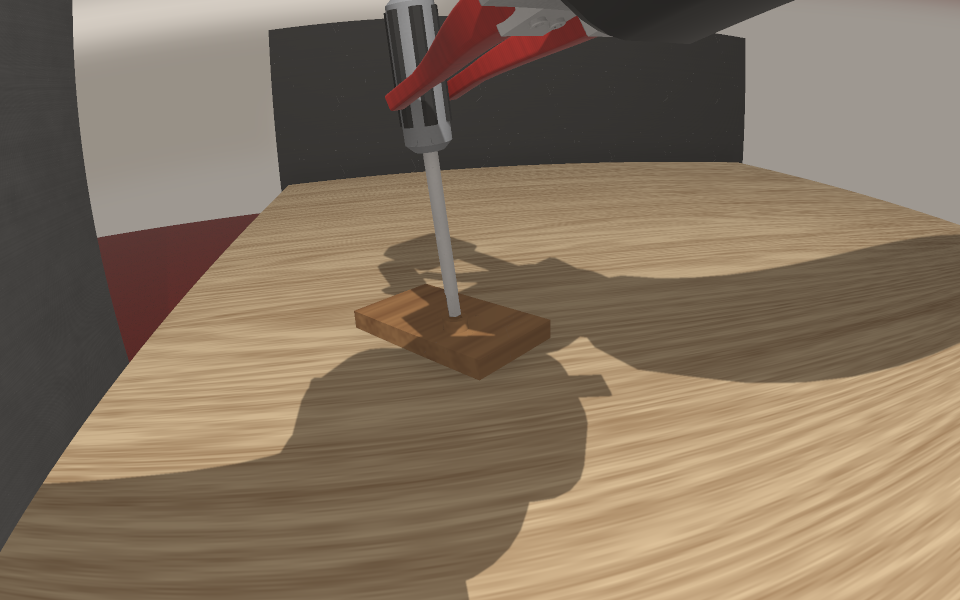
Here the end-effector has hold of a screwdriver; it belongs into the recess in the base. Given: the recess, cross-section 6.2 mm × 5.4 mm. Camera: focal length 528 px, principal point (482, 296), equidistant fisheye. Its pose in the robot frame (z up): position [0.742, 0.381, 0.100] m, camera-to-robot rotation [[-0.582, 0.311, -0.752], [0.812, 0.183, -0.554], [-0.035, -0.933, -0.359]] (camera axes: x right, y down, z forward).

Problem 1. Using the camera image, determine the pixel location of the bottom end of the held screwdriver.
(454, 314)

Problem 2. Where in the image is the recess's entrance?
(455, 316)

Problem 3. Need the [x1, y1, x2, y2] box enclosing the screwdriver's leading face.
[448, 311, 461, 317]

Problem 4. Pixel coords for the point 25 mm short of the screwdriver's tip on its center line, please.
(446, 258)

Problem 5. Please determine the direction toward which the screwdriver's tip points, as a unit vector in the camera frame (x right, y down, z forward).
[0.11, 0.89, 0.44]

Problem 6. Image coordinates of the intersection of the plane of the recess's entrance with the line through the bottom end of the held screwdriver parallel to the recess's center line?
(455, 318)

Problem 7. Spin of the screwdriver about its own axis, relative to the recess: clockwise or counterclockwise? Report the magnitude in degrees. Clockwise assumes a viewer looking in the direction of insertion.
Hard to tell from this view: somewhere between 34° clockwise and 2° counterclockwise. I'd look again from closer, or from another side.

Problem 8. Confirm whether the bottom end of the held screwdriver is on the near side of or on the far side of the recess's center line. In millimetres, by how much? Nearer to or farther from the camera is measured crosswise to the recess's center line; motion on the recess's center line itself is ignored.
Near side, 1.4 mm

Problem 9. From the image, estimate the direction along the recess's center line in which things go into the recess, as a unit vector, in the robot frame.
[0.00, 0.00, -1.00]

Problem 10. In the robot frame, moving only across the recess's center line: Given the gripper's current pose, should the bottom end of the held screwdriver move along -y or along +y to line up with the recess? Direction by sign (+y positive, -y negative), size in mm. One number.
-0.9

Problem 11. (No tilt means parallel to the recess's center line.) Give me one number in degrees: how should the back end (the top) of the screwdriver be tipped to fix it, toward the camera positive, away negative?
-5°

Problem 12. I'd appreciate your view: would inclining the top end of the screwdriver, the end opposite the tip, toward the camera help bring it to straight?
No

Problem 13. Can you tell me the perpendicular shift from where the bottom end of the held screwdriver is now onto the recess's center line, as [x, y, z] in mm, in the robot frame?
[-1.1, -0.9, 0.0]

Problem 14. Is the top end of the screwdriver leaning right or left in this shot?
Left.

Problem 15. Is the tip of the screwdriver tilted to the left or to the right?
The tip is tilted to the right.

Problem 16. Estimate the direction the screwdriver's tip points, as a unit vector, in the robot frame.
[-0.12, 0.01, -0.99]
